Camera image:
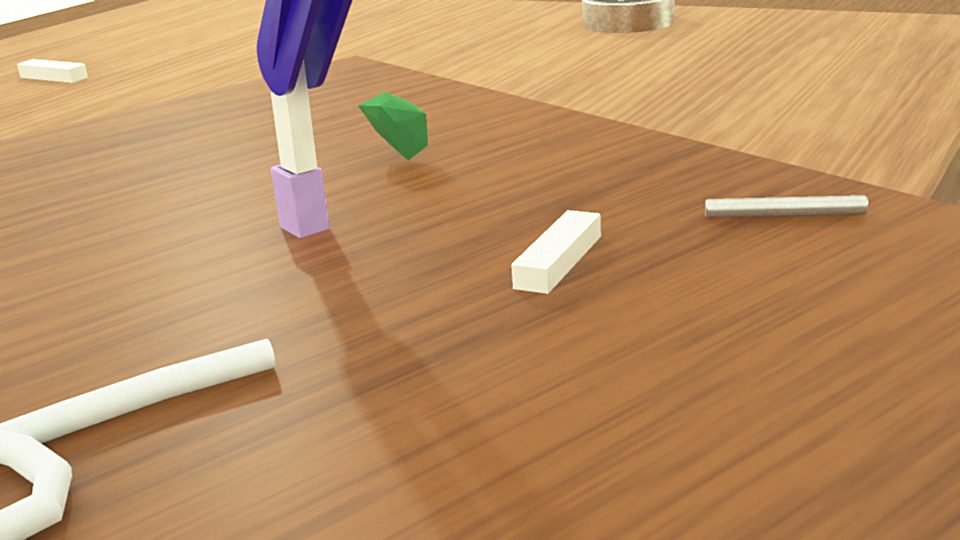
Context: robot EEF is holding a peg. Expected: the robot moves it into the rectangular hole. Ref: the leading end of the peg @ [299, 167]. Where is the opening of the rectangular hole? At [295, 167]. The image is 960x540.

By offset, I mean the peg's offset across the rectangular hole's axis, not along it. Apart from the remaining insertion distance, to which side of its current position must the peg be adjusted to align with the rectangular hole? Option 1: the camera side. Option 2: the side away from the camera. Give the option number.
2
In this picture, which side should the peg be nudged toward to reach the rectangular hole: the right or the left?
It should be nudged toward the left.
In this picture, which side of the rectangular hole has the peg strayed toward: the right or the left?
It has strayed toward the right.
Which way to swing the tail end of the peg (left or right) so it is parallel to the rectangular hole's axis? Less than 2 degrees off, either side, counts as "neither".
neither
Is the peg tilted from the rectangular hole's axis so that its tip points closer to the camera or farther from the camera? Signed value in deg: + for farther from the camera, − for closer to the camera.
0
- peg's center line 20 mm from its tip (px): [290, 100]
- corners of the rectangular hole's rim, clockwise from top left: [277, 166], [298, 161], [314, 168], [292, 174]
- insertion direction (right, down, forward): [0.08, 0.91, 0.41]
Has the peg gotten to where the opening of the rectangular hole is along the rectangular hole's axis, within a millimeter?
yes
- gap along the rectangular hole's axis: 1 mm
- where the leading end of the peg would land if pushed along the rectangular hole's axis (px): [299, 169]
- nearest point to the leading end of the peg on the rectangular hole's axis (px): [295, 165]
